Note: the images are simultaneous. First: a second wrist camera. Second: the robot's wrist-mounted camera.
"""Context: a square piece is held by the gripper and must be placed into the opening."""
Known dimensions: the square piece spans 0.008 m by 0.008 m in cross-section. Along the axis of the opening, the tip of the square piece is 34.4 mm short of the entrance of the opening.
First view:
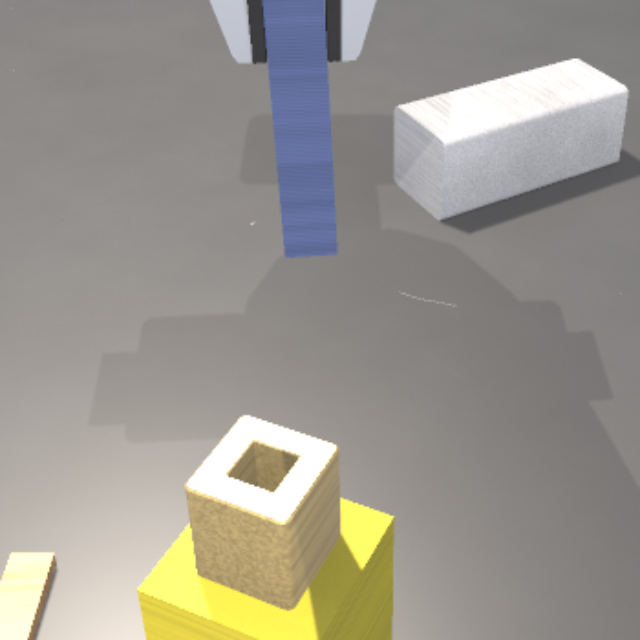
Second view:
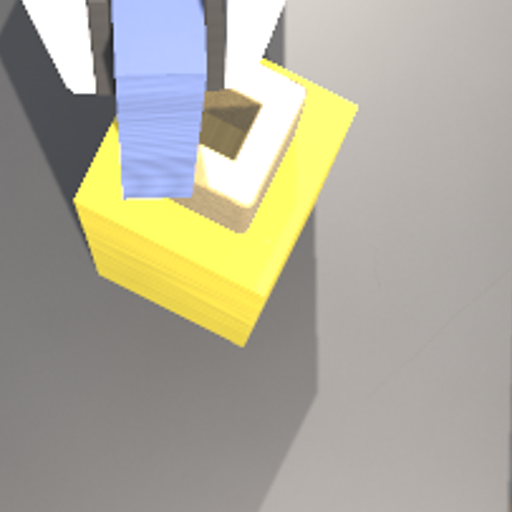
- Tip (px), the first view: (310, 240)
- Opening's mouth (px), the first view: (263, 465)
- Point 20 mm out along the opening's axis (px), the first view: (256, 371)
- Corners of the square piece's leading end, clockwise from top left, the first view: (284, 227), (335, 224), (337, 254), (285, 257)
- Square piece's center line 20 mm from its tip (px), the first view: (303, 130)
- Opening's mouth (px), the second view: (220, 118)
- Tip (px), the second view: (155, 164)
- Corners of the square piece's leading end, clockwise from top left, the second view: (119, 130), (188, 128), (191, 197), (122, 199)
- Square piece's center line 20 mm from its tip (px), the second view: (157, 111)
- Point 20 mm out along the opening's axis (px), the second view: (224, 77)
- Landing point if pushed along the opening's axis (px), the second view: (159, 219)
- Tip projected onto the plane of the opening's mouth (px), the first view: (317, 405)

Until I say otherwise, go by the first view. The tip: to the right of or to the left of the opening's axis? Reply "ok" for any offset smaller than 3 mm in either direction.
Right

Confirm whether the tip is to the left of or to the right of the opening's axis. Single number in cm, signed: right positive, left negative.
0.95

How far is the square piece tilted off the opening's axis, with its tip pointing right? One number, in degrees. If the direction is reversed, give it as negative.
1

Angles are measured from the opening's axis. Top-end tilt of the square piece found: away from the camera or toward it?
The top end is tilted 3° toward the camera.

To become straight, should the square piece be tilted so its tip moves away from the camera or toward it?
It should be tilted so its tip moves toward the camera.

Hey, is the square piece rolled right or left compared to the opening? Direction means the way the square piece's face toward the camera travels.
Right

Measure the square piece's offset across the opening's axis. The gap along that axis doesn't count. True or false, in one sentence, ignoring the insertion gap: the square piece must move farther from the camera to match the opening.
False, it must not move farther from the camera.

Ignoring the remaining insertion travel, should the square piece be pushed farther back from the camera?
No.
